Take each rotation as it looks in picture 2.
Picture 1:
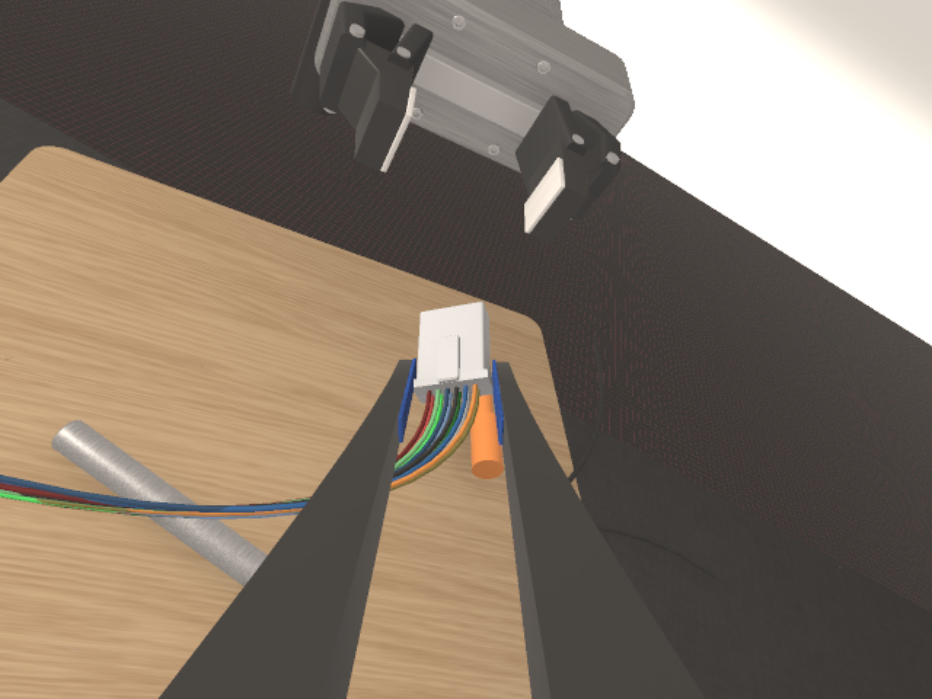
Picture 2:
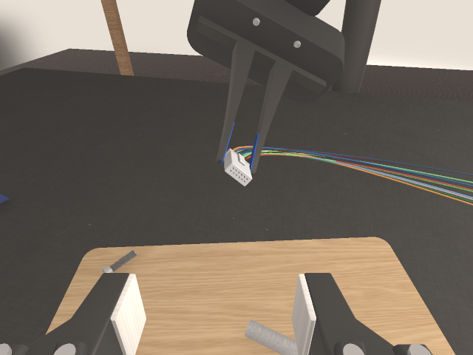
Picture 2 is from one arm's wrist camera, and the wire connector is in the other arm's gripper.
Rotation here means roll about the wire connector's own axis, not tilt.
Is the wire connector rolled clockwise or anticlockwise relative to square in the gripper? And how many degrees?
17° clockwise
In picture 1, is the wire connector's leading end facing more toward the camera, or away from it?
away
